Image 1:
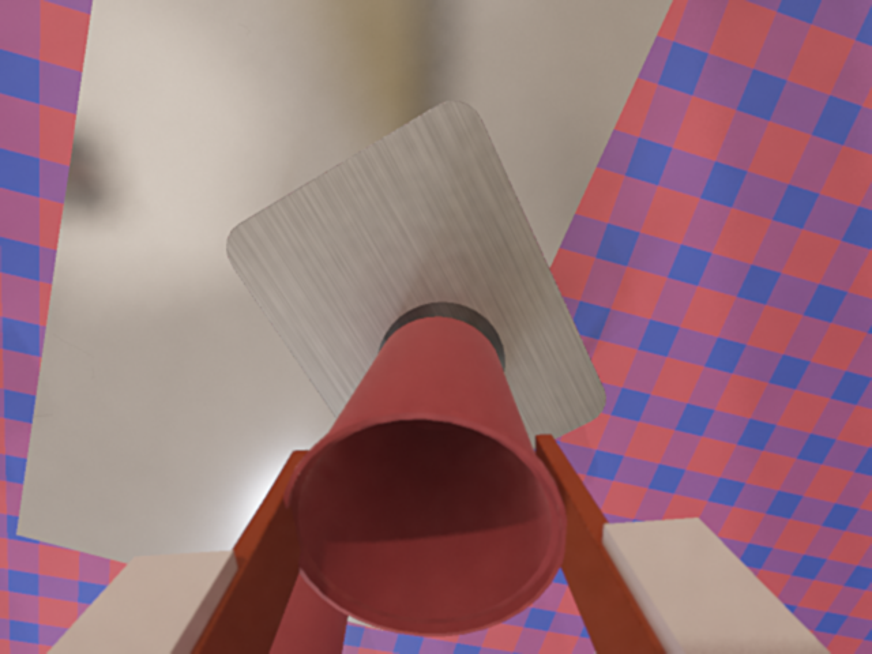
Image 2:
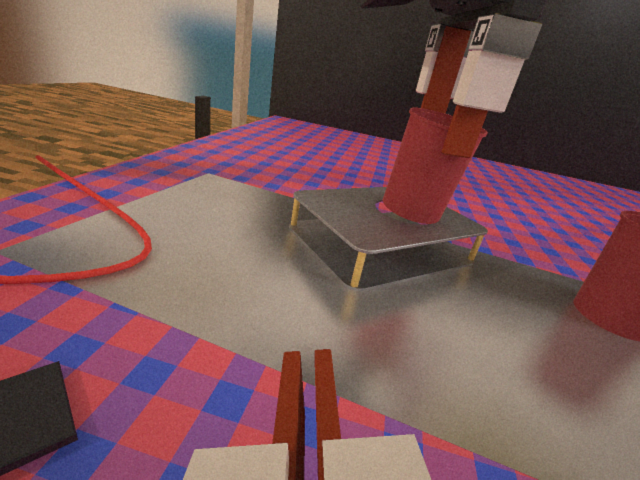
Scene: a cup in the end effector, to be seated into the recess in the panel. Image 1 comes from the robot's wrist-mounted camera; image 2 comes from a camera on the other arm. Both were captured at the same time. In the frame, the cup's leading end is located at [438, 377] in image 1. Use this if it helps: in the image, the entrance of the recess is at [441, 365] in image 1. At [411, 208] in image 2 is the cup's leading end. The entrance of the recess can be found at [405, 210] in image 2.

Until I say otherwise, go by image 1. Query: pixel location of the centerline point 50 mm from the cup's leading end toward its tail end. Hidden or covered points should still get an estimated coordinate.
[429, 465]

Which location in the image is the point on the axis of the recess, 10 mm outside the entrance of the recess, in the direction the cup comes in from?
[443, 374]

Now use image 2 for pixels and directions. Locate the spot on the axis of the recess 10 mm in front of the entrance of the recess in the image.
[408, 199]

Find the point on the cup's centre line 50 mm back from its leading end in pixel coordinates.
[436, 148]

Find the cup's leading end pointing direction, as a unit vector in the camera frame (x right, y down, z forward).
[-0.23, 0.82, 0.52]

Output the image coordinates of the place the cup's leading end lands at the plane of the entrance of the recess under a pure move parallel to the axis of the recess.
[409, 212]

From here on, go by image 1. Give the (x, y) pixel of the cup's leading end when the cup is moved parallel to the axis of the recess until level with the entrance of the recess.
[437, 373]

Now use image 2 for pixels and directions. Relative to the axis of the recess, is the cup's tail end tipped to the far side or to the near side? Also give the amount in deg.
near side, 3 degrees

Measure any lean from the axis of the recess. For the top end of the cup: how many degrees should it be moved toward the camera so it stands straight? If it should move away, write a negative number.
-3°

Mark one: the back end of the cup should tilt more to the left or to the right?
left

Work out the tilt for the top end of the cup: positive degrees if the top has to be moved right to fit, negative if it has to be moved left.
-5°

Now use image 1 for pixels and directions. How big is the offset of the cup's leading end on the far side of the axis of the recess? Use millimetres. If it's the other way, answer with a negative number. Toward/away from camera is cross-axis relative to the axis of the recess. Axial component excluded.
3.3
